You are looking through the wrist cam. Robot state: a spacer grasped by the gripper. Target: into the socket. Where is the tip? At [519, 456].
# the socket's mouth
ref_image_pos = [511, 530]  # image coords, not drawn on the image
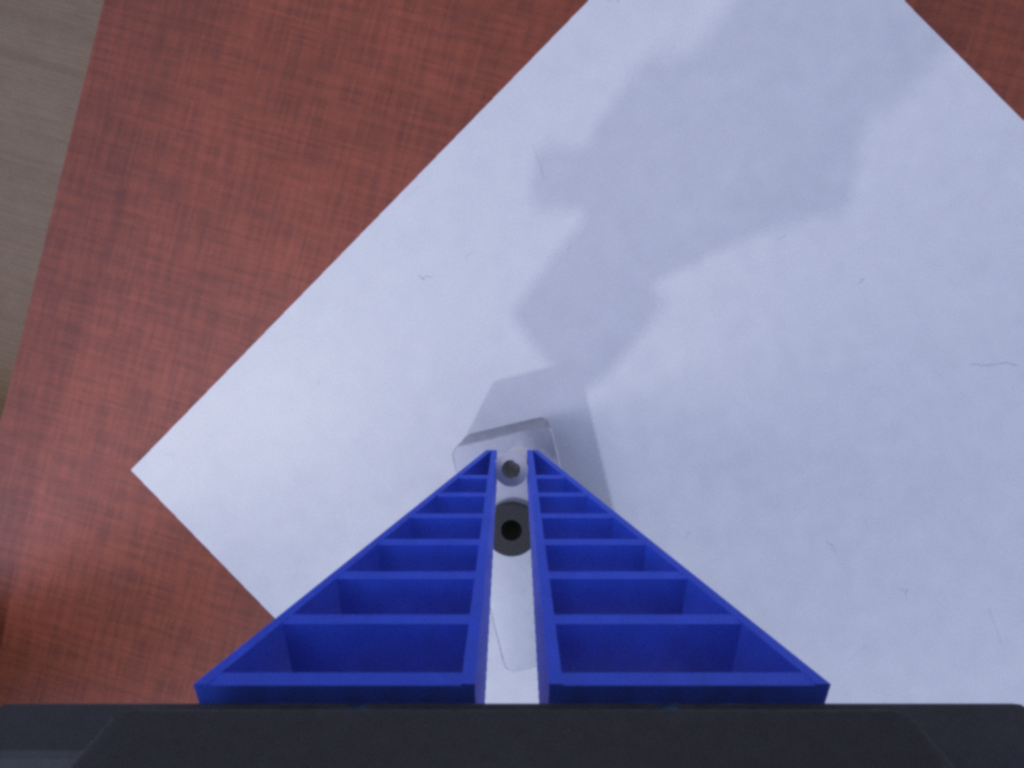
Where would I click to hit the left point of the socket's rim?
[500, 529]

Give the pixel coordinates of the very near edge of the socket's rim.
[512, 520]

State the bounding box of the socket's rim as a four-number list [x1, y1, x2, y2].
[500, 519, 521, 540]

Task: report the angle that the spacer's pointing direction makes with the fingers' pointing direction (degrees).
20

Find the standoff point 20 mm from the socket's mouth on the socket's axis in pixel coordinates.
[509, 551]

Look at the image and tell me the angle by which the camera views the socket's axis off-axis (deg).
21

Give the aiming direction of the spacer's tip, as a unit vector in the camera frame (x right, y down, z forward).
[0.11, 0.02, 0.99]

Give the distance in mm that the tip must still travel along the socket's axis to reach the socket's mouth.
27.0 mm

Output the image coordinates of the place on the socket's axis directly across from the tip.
[508, 559]

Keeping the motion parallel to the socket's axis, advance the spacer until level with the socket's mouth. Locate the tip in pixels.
[520, 443]

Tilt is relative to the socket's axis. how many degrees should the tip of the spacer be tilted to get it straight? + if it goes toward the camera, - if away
+3°

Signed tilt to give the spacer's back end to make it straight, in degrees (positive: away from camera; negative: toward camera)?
+3°

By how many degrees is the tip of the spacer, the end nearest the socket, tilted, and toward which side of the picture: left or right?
5° to the right

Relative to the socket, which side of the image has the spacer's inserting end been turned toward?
Right

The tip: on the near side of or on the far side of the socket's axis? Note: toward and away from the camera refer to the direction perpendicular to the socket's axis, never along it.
Near side

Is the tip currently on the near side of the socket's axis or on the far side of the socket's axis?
Near side
